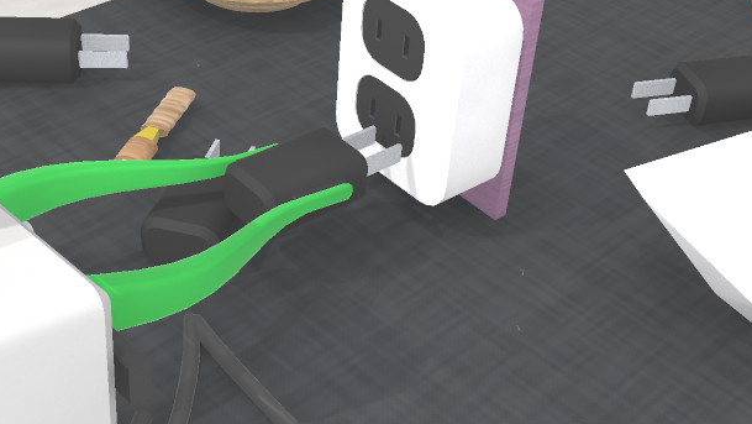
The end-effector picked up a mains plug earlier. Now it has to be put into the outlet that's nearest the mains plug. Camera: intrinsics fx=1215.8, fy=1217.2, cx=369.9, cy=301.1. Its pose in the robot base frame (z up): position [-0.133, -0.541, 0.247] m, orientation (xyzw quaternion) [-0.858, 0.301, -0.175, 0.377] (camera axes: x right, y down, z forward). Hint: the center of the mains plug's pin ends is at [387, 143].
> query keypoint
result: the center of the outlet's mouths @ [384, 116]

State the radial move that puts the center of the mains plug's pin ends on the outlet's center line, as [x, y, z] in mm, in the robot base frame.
[0.0, 5.5, 6.1]
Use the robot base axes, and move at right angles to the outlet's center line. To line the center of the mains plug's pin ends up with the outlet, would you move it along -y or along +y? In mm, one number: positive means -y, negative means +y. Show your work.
Move down in the image ≈ -8.2 mm, along [0.00, -0.67, -0.74]
Move farther from the camera ≈ 0.0 mm, along [0.00, 0.74, -0.67]
y: -8.2 × -0.67 + 0.0 × 0.74 = 5.5 mm
So: -5.5
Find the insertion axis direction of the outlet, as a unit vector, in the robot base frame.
[1.00, 0.00, 0.00]
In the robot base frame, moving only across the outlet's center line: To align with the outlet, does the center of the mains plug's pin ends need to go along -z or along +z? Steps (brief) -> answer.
Move down in the image ≈ -8.2 mm, along [0.00, -0.67, -0.74]
Move farther from the camera ≈ 0.0 mm, along [0.00, 0.74, -0.67]
z: -8.2 × -0.74 + 0.0 × -0.67 = 6.1 mm
So: +z
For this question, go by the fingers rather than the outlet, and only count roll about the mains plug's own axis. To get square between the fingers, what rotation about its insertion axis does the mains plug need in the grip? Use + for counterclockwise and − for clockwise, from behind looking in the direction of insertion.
7°
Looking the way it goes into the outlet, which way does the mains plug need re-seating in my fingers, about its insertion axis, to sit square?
Counterclockwise
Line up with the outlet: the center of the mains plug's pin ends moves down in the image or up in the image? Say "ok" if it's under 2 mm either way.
up
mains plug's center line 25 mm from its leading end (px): [328, 168]
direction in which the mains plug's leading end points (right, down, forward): [0.75, -0.39, 0.53]
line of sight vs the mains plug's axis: 54°
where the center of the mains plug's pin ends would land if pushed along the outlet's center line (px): [394, 140]
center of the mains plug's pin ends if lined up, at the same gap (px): [378, 119]
